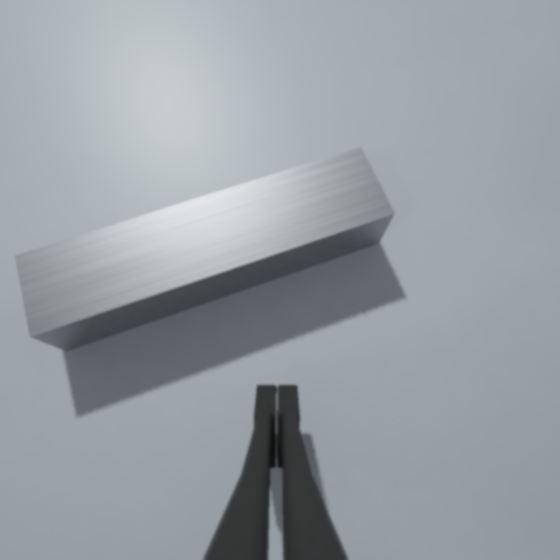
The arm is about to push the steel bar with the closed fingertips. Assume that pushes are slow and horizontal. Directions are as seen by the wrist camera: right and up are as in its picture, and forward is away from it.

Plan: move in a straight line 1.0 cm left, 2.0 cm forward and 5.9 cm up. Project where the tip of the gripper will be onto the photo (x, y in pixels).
(248, 233)

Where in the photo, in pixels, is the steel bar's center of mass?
(213, 249)

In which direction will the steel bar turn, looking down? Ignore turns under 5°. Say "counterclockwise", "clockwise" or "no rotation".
counterclockwise
